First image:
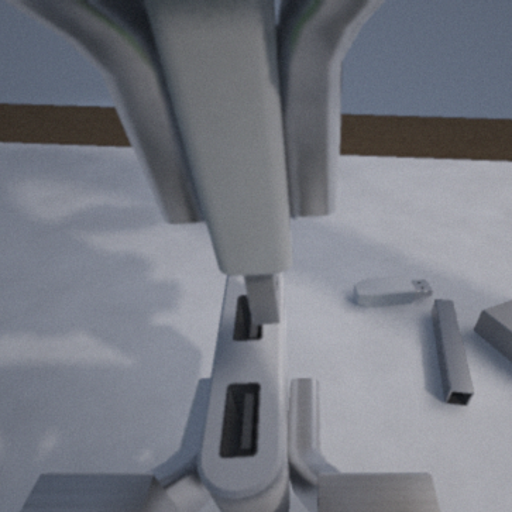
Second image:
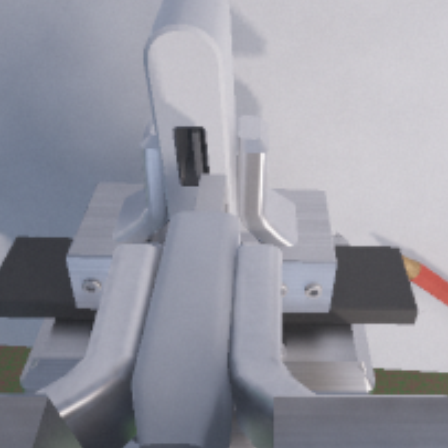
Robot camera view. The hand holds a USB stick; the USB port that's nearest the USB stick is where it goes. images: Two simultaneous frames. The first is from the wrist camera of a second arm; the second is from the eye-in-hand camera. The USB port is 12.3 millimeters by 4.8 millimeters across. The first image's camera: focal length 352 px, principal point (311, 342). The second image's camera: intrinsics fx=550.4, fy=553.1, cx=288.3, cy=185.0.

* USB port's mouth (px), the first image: (249, 316)
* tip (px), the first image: (267, 301)
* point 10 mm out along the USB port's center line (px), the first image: (242, 276)
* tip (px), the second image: (216, 201)
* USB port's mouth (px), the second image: (192, 157)
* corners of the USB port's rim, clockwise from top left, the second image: (174, 128), (203, 128), (208, 184), (182, 184)
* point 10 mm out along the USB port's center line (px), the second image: (186, 193)
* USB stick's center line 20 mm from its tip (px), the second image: (202, 290)
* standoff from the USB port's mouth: 7.4 mm
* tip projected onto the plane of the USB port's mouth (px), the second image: (218, 175)
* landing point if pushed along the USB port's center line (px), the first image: (271, 330)
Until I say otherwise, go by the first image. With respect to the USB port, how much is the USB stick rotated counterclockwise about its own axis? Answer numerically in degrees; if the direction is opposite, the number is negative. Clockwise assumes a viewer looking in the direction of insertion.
0
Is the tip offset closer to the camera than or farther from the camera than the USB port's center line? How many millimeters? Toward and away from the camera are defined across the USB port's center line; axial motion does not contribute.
4.6 mm closer
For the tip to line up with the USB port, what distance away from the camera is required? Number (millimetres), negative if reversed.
4.6
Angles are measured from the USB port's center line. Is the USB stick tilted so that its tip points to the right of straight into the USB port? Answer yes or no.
yes
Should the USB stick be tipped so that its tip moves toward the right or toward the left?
Its tip should move toward the left.
